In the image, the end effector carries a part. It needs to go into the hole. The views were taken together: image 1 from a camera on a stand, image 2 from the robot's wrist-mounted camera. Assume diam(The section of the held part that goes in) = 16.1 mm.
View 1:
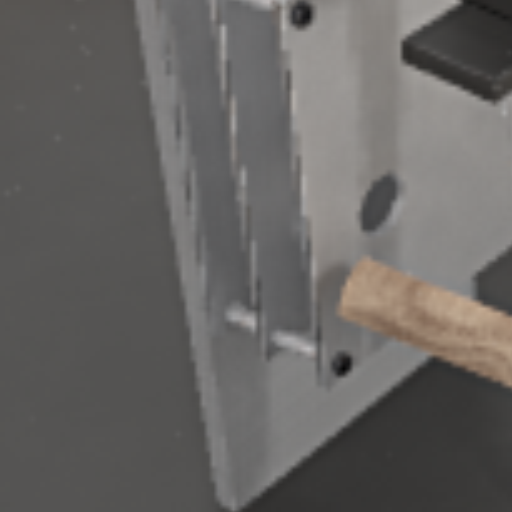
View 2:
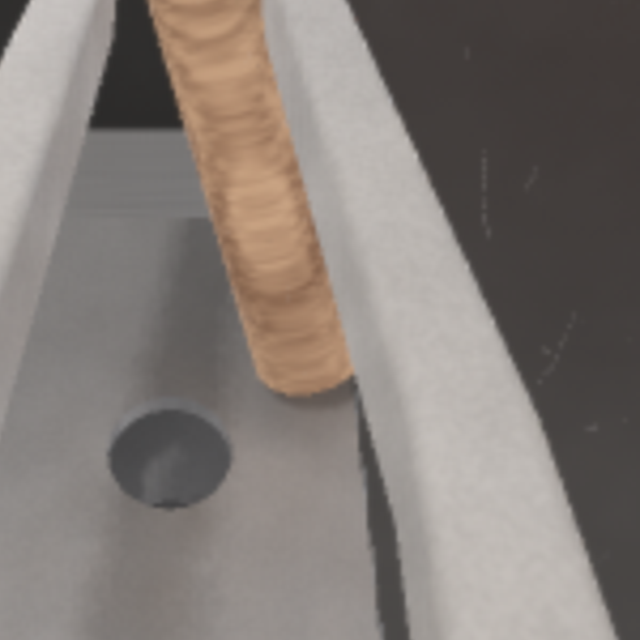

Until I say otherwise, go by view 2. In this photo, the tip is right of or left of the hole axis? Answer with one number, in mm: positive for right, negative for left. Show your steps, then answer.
Tip at (310, 353), hole at (169, 450)
Gap along the axis ≈ 6.8 mm
Pushed straight in, it lands at (308, 386)
Its miss has a component of 137.5 px right
Scale that way ≈ 7.13 px/mm
Offset = 137.5 / 7.13 = 19.3 mm
Answer: 19.3
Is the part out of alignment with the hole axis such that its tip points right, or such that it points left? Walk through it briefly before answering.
Tip at (310, 353)
50 mm back along its center line: (222, 41)
If it were straight, that would be at (323, 76)
The difference has a component of 100.9 px left
At about 7.71 px/mm, that's 100.9 / 7.71 = 13.1 mm
Its back end leans asin(13.1 / 50) = 15° that way, so its tip points right
Answer: right
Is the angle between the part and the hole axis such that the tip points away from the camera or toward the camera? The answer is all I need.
toward
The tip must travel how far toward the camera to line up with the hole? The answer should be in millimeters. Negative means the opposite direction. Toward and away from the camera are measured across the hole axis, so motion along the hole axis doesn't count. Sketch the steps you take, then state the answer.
View 2: tip at (310, 353), hole at (169, 450)
View 1: tip at (354, 287), hole at (382, 205)
Let g be the gap along the axis, d the offset away from view 2's camera, and s the offset to the right in view 2
s ≈ 19.3 mm
In view 2 it looks 12.1 mm out along the axis: 0.6 g + 0.8 d - 0.06 s = 12.1
In view 1 it looks 21.4 mm across the axis (down is positive): 0.74 d + 0.67 s = 21.4
Solving: g = 6.8 mm, d = 11.4 mm
Answer: 11.4
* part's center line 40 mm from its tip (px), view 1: (502, 347)
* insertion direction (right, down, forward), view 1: [-0.84, -0.37, 0.39]
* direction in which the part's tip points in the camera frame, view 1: [-0.93, -0.37, 0.07]
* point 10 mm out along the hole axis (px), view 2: (169, 401)
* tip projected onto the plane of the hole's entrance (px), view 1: (333, 278)
